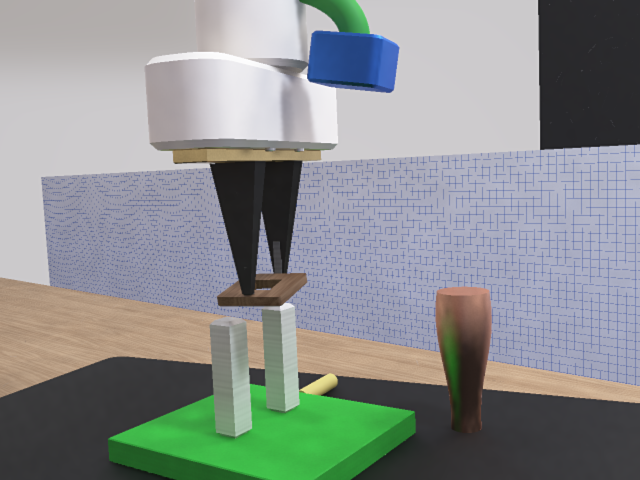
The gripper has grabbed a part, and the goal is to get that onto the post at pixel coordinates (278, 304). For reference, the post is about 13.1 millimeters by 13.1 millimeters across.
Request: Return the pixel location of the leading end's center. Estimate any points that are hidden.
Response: [263, 293]
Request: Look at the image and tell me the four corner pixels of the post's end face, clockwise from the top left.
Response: [266, 305], [276, 302], [289, 303], [279, 306]
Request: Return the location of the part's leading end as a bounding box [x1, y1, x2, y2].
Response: [217, 281, 308, 306]
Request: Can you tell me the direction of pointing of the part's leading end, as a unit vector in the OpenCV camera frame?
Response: [0.14, 0.96, 0.25]
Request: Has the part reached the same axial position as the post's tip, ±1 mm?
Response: no
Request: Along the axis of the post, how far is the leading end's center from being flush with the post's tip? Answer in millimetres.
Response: 11 mm
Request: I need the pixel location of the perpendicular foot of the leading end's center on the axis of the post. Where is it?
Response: [277, 283]
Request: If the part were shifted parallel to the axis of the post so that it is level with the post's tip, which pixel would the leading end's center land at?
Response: [265, 315]
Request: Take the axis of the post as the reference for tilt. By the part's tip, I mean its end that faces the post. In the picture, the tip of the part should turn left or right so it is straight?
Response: left
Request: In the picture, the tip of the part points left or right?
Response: right
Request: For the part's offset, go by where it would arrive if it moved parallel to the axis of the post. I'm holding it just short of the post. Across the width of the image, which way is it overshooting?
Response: To the left.
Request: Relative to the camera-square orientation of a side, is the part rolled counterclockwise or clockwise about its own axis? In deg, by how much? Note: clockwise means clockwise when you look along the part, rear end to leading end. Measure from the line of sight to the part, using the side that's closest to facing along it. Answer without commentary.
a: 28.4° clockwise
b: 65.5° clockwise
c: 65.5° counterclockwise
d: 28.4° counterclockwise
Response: a
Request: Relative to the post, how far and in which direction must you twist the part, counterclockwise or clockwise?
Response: Twist it 12.0° clockwise.
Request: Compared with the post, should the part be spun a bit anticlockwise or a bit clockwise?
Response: clockwise
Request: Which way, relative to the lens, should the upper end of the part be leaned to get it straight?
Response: Away from the lens
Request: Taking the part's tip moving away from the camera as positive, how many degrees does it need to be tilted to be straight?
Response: -8.7°
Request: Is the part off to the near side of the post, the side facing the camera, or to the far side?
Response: near
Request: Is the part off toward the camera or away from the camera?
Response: toward the camera
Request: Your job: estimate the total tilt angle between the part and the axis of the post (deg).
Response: 10.6
